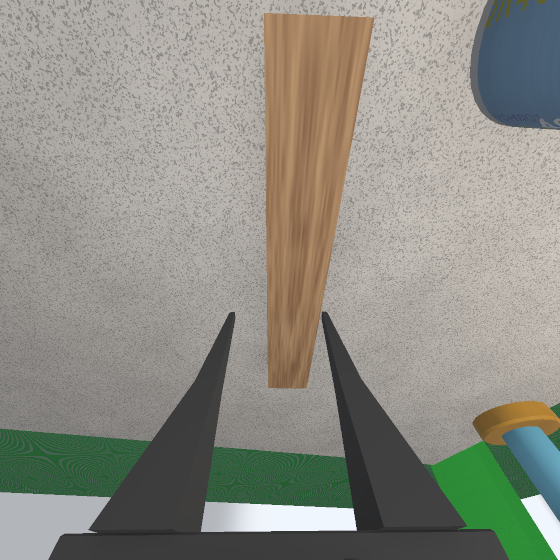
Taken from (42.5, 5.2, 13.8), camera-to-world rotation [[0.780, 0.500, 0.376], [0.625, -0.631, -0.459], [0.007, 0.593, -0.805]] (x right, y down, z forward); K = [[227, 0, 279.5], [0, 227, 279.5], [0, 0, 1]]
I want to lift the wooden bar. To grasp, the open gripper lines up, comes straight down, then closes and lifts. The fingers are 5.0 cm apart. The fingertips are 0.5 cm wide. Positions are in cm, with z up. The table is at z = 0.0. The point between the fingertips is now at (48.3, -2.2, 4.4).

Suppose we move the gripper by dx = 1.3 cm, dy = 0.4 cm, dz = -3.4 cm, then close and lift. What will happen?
It's held firmly, and lifts cleanly.
